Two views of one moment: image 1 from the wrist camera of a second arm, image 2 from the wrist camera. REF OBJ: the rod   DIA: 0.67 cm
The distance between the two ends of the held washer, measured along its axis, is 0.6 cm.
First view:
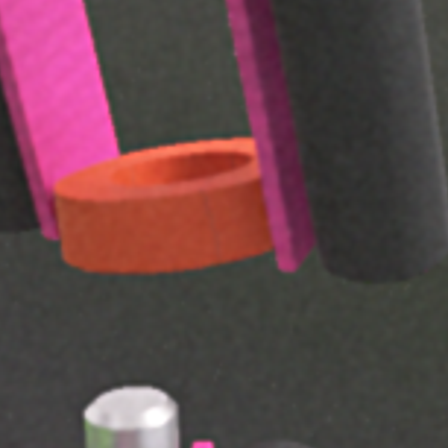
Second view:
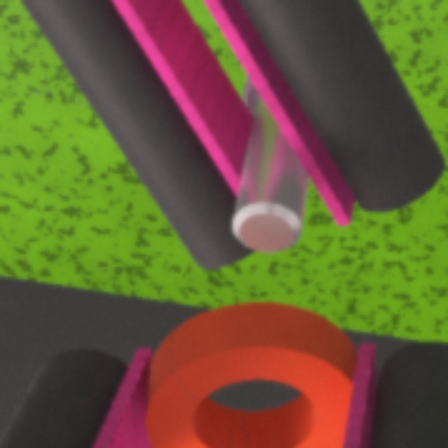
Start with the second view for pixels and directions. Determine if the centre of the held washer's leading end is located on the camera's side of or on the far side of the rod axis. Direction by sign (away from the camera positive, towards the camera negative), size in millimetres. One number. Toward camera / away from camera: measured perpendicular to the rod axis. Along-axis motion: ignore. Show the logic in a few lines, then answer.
The second view: leading end at (255, 372), rod at (266, 233)
The first view: leading end at (191, 238), rod at (131, 401)
Let g be the gap along the axis, d the offset away from the second view's camera, and s the offset to the right in the second view
s ≈ 1.1 mm
In the second view it looks 12.7 mm out along the axis: 0.71 g + 0.7 d = 12.7
In the first view it looks 4.9 mm across the axis (right is positive): 0.73 d - 0.68 s = 4.9
Solving: g = 10.3 mm, d = 7.7 mm
=> 7.7

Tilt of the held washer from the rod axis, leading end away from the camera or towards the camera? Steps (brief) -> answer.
If it were straight, the held washer would be seen about 51° from end-on
It's seen about 49° from end-on
Its rear end leans 51 - 49 = 2° towards the camera, so its leading end points away from the camera
=> Away

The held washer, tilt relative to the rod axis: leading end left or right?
Left
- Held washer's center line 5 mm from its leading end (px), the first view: (182, 174)
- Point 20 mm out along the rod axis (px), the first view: (123, 135)
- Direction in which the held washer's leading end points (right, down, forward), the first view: [0.11, 0.99, 0.10]
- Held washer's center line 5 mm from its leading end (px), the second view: (255, 415)
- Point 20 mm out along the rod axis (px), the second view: (237, 403)
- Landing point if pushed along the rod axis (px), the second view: (268, 289)
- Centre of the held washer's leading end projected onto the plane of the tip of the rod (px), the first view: (194, 365)

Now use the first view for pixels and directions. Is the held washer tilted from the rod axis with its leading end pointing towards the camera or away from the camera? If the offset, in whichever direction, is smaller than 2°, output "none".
Towards

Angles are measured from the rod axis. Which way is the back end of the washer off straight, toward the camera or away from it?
Away from the camera, by 3°.
